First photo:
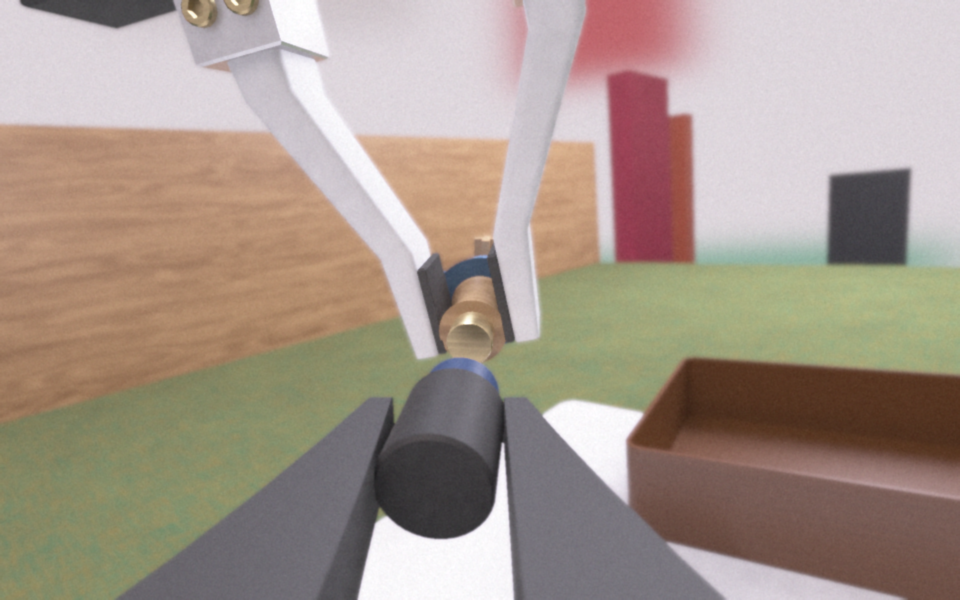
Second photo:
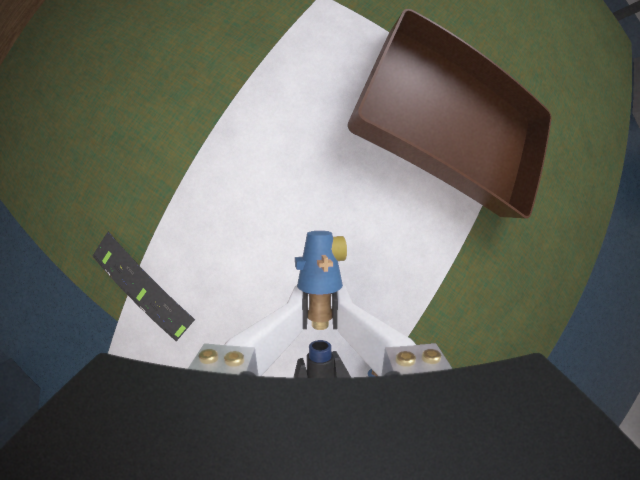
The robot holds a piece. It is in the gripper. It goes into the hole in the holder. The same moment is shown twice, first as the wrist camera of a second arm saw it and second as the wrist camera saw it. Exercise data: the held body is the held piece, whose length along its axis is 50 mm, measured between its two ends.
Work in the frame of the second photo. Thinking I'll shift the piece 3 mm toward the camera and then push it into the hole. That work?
No. That move goes the wrong way. Shift the piece 3 mm away from the camera. Then slide it straight in.
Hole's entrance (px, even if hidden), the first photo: [462, 390]
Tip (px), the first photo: [469, 344]
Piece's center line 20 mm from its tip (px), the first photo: [479, 309]
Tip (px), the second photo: [320, 326]
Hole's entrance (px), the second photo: [320, 345]
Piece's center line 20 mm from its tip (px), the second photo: [319, 291]
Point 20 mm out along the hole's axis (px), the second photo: [320, 314]
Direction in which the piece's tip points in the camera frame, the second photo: [0.01, 0.97, 0.23]
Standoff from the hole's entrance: 14 mm
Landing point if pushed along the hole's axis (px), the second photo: [320, 348]
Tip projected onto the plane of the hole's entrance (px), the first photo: [458, 377]

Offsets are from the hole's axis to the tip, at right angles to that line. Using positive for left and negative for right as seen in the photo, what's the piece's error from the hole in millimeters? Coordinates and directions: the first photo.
+1 mm

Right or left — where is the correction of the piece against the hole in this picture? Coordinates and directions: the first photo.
Right
